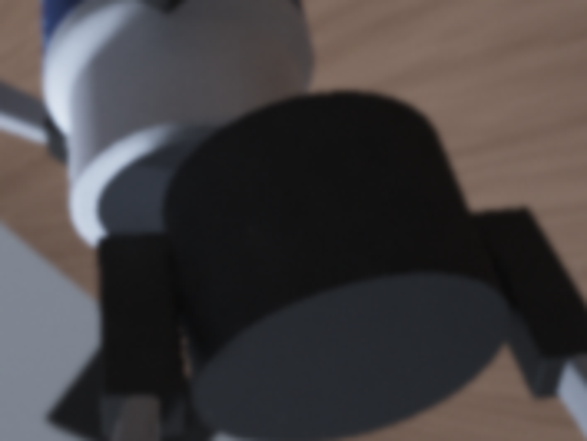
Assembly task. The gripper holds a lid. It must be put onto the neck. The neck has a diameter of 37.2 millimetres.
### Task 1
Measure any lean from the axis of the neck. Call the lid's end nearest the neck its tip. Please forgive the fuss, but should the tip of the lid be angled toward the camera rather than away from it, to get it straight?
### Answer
Yes

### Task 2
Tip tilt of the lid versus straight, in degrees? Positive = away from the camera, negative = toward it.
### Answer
+2°

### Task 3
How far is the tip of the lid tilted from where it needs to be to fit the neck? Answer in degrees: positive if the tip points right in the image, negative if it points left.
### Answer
-3°

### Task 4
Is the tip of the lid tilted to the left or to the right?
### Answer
The tip is tilted to the left.

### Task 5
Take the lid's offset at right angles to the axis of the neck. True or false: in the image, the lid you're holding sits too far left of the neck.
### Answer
False
